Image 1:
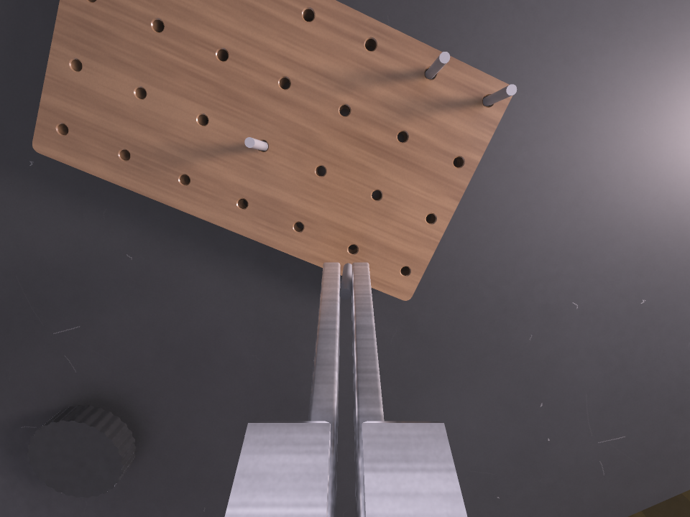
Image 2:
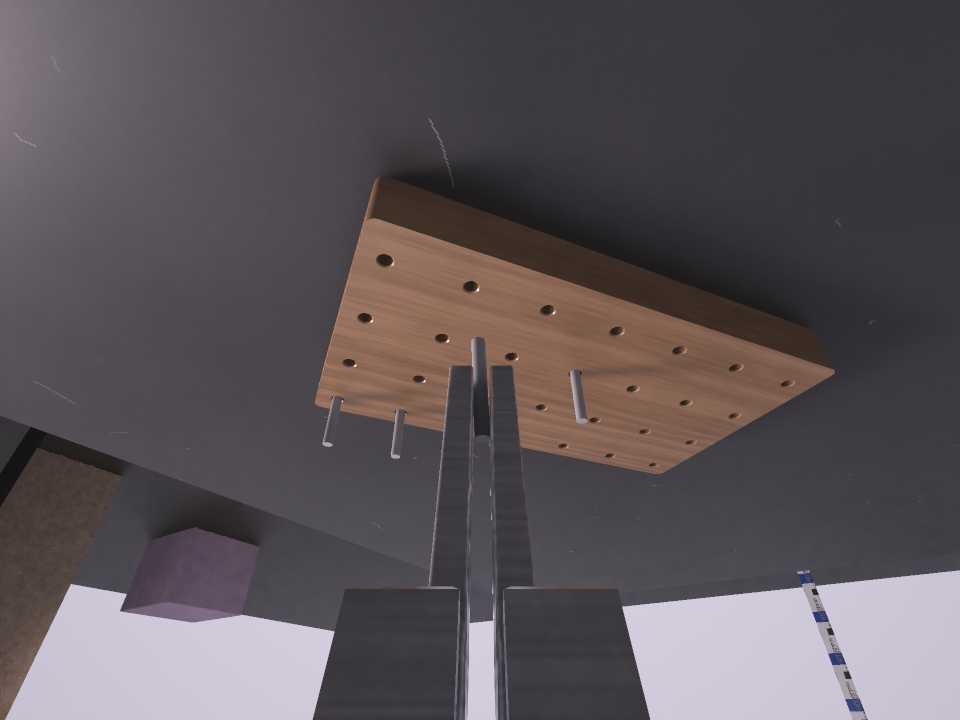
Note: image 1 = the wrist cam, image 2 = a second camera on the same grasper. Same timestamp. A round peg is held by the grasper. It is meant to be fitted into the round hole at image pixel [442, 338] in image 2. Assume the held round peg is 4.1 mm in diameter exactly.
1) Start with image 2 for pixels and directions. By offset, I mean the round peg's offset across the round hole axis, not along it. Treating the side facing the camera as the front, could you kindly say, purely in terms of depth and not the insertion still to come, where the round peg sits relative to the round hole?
In front of it
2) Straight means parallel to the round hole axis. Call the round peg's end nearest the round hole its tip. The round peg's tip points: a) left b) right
a
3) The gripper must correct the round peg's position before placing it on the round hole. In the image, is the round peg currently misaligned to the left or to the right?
To the right
